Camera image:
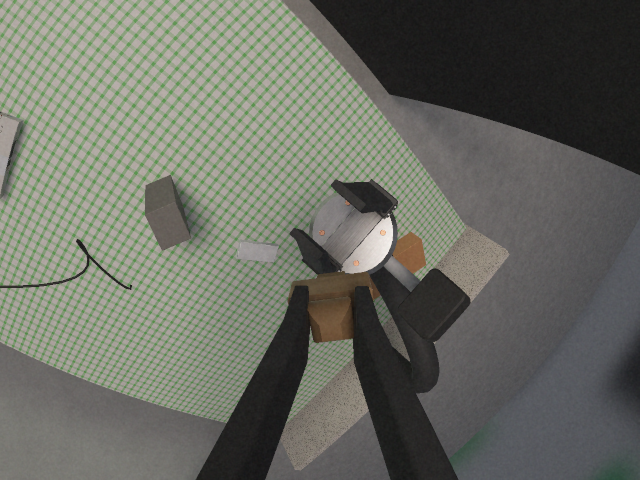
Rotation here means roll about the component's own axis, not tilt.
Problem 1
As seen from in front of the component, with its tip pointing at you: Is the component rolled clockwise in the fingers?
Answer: Yes

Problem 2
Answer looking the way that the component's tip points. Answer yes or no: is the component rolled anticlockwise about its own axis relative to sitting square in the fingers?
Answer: Yes

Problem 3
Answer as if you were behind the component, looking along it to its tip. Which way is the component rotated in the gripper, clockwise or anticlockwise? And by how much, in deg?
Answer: Anticlockwise, 8.9 degrees

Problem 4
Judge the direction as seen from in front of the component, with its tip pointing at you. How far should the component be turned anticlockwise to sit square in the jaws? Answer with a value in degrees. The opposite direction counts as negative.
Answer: 8.9

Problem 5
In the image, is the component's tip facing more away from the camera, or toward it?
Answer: Away
